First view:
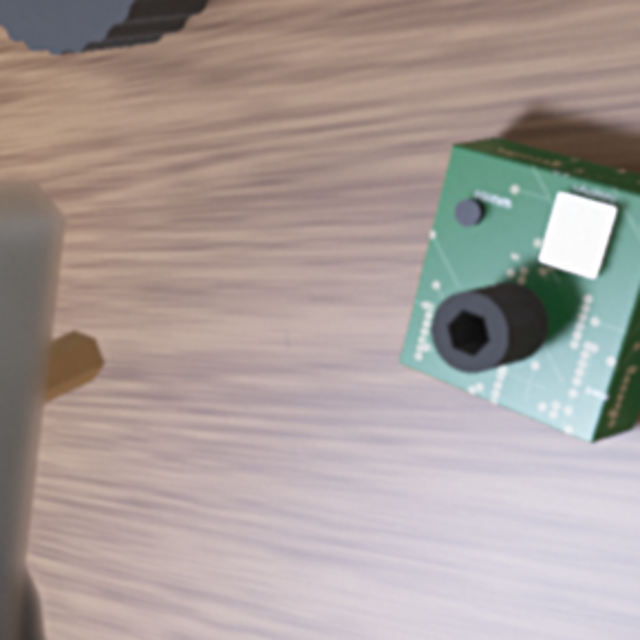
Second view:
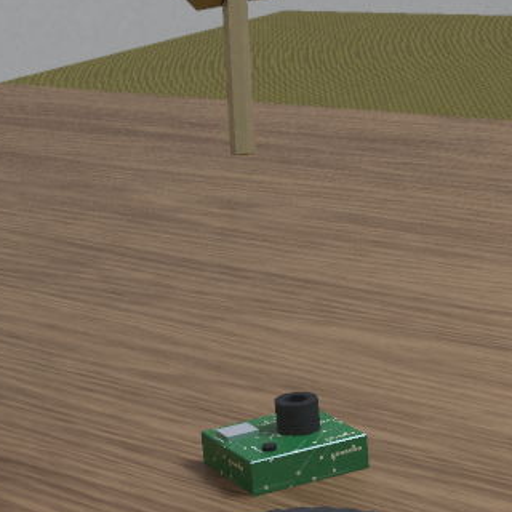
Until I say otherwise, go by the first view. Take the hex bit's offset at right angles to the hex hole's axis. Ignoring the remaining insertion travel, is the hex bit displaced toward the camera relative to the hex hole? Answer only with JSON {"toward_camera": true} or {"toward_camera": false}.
{"toward_camera": true}

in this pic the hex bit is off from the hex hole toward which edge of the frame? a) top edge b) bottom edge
a

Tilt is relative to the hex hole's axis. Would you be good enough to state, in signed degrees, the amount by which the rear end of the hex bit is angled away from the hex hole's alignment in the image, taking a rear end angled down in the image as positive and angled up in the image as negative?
+9°

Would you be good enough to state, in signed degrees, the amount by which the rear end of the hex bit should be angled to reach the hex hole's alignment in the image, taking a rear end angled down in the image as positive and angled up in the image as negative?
-9°

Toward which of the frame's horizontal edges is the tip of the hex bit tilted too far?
Toward the top edge
